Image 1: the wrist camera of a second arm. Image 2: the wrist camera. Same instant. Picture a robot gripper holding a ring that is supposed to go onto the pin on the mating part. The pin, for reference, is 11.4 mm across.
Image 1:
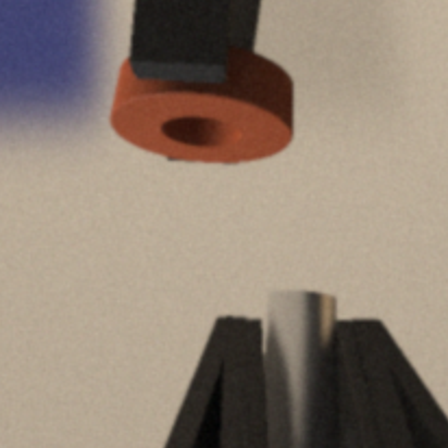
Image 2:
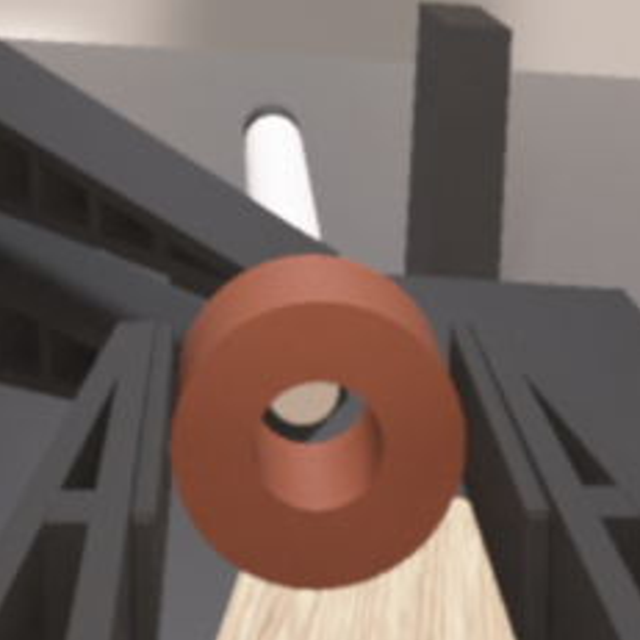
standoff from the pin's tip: 0.0255 m
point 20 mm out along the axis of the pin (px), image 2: (315, 496)
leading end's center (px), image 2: (309, 386)
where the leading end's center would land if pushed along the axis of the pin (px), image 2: (294, 270)

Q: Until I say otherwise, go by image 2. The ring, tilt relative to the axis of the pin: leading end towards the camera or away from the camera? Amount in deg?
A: 0.0 deg
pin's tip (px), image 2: (302, 389)
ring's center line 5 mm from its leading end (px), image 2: (313, 415)

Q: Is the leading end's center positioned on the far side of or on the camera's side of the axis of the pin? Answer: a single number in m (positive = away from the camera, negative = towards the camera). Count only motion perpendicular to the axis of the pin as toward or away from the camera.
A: -0.0196

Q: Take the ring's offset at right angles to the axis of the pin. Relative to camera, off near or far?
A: Near
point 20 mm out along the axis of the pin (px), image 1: (303, 170)
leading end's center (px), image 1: (201, 132)
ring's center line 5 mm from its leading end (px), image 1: (203, 106)
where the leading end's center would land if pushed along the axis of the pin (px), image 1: (183, 286)
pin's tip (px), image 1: (301, 296)

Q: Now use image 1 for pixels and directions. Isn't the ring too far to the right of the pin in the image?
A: No
